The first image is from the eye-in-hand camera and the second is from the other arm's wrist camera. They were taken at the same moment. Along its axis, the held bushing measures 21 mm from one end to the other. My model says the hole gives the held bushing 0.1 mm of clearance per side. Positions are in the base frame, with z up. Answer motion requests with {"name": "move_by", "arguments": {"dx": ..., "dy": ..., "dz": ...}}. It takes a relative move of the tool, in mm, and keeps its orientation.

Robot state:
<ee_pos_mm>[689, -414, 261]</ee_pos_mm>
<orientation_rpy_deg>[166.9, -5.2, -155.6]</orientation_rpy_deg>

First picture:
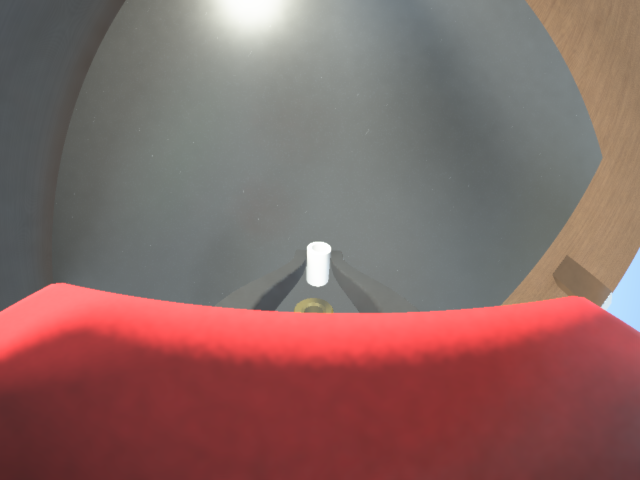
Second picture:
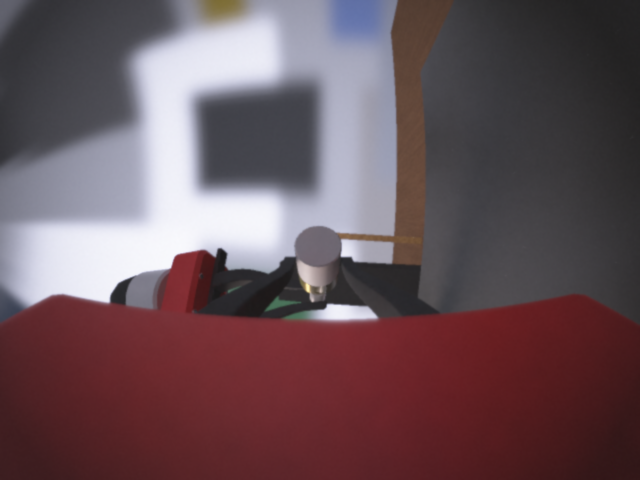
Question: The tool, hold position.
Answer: {"name": "move_by", "arguments": {"dx": 0, "dy": 0, "dz": 0}}
